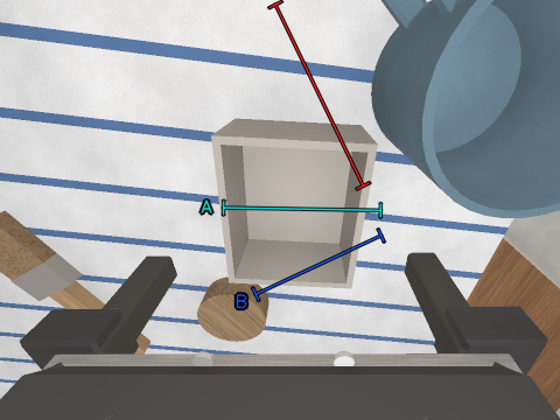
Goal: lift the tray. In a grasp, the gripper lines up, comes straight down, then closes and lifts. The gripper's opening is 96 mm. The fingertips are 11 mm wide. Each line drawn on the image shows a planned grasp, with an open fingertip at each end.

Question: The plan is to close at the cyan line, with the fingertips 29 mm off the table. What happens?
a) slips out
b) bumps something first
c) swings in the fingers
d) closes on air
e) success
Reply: e
